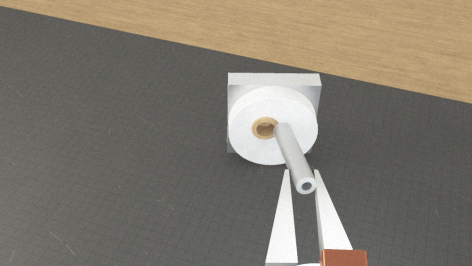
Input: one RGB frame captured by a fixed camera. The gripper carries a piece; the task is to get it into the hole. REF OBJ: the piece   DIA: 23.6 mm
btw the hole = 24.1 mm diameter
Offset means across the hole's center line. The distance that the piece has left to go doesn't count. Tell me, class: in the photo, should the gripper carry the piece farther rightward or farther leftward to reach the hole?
It should carry it farther leftward.
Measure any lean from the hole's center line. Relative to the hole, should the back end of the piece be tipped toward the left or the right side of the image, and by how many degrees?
Toward the left side, 9.8 degrees
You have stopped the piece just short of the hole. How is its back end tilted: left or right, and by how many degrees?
Right, 9.8°
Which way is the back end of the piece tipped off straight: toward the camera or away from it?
The back end is tipped toward the camera.
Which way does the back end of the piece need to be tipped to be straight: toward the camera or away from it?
The back end needs to be tipped away from the camera.
